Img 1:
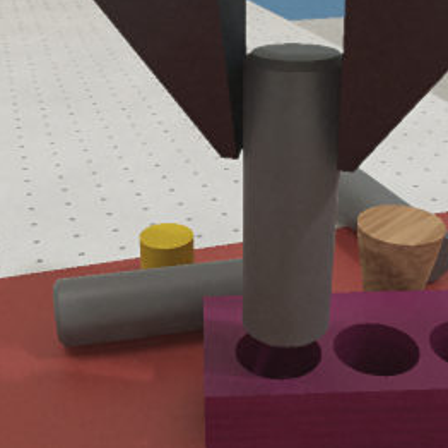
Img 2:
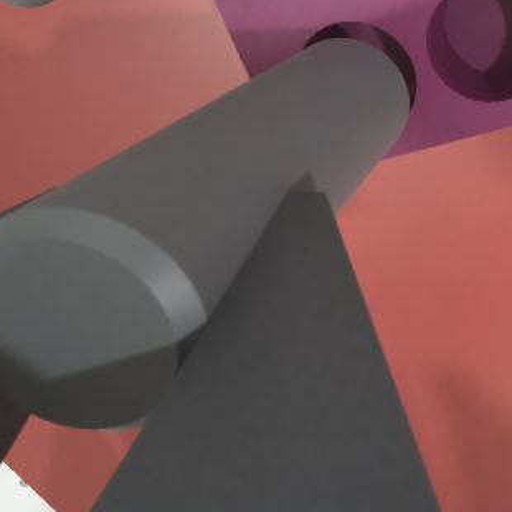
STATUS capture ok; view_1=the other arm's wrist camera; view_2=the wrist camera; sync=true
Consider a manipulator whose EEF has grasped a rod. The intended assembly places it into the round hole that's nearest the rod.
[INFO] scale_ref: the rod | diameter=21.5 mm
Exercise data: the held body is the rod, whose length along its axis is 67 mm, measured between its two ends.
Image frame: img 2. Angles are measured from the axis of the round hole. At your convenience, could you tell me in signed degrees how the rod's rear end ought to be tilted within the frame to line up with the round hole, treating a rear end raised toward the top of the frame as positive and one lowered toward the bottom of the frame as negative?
-2.2°

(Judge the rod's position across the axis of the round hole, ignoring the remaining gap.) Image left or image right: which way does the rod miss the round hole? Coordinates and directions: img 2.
Image right
